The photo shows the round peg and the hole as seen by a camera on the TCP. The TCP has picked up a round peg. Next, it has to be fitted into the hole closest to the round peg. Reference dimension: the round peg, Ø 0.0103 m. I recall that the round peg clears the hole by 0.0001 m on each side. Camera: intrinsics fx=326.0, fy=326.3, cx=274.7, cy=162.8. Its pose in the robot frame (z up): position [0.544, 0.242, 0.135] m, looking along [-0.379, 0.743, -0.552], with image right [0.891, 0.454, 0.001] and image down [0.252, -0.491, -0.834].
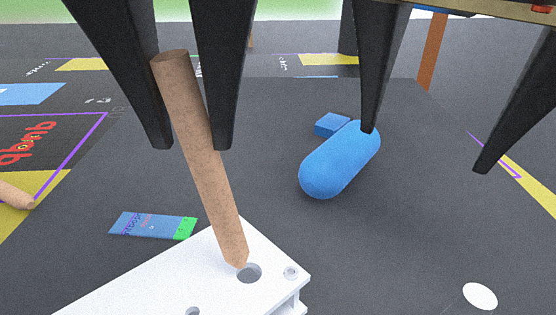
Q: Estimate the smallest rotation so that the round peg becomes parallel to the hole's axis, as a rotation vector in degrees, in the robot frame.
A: [-5, 8, 0]
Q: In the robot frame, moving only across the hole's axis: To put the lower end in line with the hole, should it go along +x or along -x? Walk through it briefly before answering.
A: Move right ≈ 3.2 mm, along [0.82, 0.57, 0.00]
Move to the far side ≈ -1.9 mm, along [-0.57, 0.82, 0.00]
x: 3.2 × 0.82 + -1.9 × -0.57 = 3.7 mm
Final answer: +x
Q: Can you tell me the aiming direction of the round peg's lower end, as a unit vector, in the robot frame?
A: [0.14, 0.09, -0.99]
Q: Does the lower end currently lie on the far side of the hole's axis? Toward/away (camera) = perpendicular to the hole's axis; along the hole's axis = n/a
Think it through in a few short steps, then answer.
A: Lower end at (240,264), hole at (249,272)
Gap along the axis ≈ 3.4 mm
Pushed straight in, it lands at (240,269)
Its miss has a component of 3.9 px to the far side
Scale that way ≈ 2.03 px/mm
Offset = 3.9 / 2.03 = 1.9 mm
Final answer: yes
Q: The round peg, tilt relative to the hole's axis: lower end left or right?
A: right
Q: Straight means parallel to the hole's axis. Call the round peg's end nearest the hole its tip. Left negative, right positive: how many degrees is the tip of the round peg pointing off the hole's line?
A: 9°
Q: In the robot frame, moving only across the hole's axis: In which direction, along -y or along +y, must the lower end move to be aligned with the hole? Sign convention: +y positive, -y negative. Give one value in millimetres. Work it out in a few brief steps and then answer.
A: Move right ≈ 3.2 mm, along [0.82, 0.57, 0.00]
Move to the far side ≈ -1.9 mm, along [-0.57, 0.82, 0.00]
y: 3.2 × 0.57 + -1.9 × 0.82 = 0.3 mm
Final answer: 0.3
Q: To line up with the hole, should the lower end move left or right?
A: right
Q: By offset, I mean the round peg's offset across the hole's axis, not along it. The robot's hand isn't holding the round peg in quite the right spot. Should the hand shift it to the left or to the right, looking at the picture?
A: It should shift it to the right.
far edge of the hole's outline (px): (248,262)
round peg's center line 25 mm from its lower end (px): (224,219)
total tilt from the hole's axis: 9°
